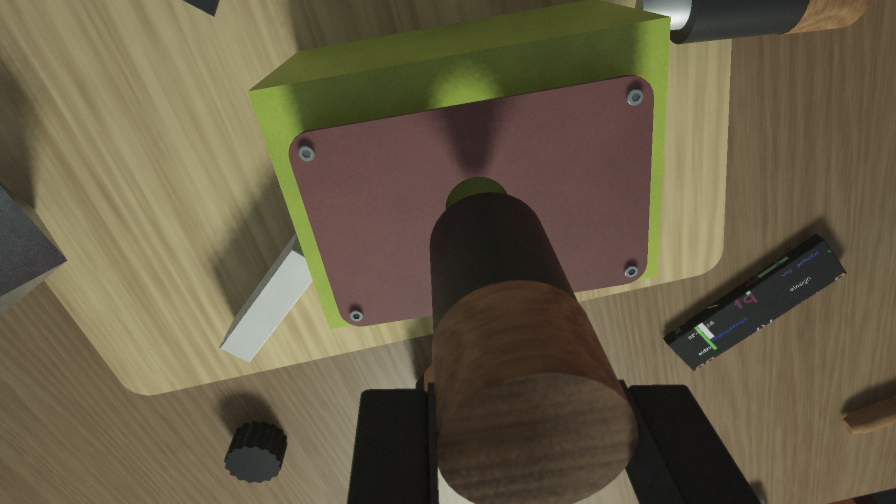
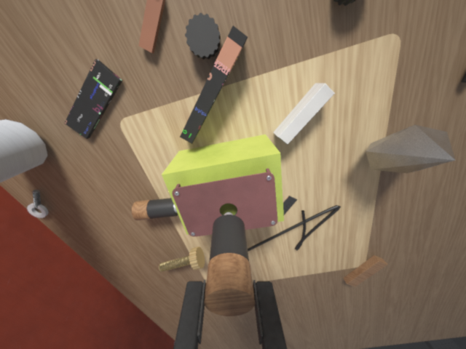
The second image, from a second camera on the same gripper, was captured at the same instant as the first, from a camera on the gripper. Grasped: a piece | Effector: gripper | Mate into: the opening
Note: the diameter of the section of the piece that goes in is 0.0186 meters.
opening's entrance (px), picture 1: (477, 206)
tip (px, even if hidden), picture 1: (480, 218)
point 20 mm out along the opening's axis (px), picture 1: (485, 238)
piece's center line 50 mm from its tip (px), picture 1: (507, 328)
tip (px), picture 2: (228, 215)
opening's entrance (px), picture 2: (228, 210)
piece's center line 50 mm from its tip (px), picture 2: (229, 259)
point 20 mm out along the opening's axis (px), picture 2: (228, 224)
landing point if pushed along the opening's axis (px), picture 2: (228, 210)
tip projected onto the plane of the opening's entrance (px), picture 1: (477, 206)

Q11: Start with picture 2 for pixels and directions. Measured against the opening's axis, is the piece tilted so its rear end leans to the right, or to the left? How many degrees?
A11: 0 degrees

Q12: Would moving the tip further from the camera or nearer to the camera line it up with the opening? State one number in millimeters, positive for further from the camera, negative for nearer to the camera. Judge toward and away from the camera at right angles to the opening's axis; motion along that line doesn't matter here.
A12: 0.0

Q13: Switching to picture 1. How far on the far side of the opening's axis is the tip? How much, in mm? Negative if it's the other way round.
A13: 0.0
